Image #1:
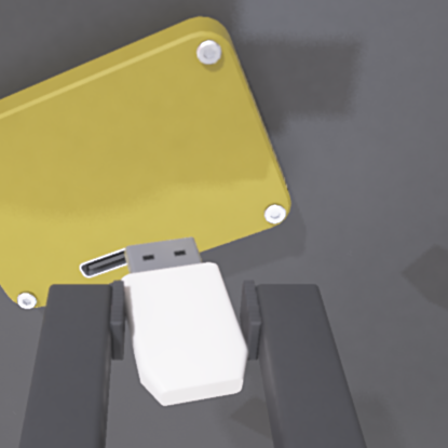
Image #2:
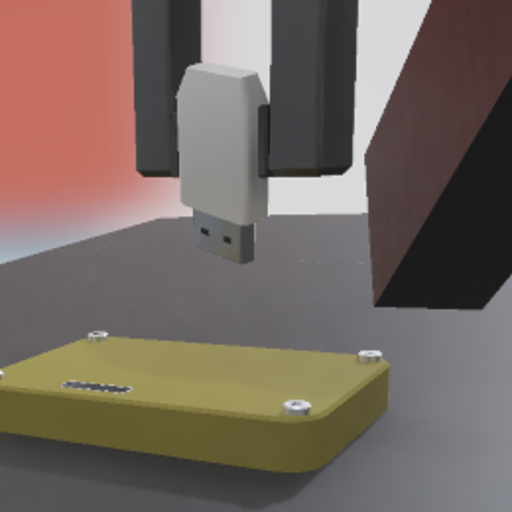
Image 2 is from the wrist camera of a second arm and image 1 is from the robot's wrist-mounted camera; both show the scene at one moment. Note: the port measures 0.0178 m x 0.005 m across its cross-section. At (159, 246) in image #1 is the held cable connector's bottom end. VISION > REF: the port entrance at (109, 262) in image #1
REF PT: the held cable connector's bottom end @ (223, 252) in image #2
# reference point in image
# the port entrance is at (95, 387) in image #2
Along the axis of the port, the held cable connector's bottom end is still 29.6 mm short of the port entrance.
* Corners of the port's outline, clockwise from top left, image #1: (79, 265), (133, 246), (140, 258), (86, 277)
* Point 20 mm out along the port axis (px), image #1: (105, 306)
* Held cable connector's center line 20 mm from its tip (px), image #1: (178, 312)
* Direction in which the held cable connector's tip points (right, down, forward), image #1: [-0.21, -0.71, 0.68]
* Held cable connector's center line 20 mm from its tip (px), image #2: (222, 167)
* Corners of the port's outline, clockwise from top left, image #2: (58, 386), (69, 381), (133, 388), (122, 393)
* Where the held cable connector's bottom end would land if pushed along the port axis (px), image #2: (223, 377)
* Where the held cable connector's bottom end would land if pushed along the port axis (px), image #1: (158, 182)
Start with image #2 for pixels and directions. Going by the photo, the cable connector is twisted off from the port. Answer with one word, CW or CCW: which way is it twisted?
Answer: CW
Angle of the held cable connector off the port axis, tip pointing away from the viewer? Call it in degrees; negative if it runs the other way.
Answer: 16
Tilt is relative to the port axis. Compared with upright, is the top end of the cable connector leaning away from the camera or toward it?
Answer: toward
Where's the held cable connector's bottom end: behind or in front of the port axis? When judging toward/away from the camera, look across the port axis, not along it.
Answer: Behind
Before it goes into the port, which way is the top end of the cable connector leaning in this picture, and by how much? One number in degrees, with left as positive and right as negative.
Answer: 2°
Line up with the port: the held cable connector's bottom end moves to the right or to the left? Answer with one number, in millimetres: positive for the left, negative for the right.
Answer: 30.6
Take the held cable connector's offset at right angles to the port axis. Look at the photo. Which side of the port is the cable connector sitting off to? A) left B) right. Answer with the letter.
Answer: B
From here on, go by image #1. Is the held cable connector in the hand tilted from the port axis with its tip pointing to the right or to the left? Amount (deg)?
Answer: 12° left
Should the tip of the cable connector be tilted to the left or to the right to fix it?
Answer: The tip should be tilted to the right.
